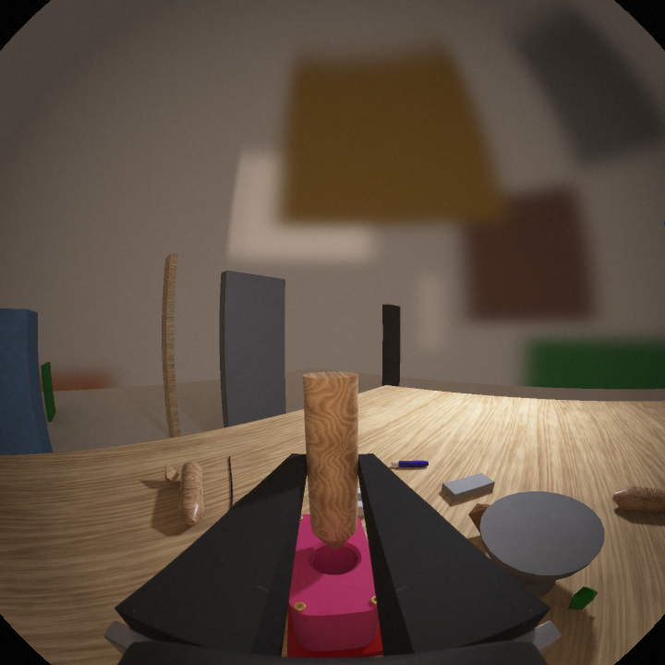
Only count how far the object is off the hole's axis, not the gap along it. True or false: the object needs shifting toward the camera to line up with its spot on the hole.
True
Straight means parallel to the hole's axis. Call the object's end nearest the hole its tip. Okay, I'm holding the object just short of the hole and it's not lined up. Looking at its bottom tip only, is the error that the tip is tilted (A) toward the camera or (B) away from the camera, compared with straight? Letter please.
A
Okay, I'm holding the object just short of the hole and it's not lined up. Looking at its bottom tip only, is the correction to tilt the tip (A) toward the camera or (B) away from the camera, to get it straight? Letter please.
B
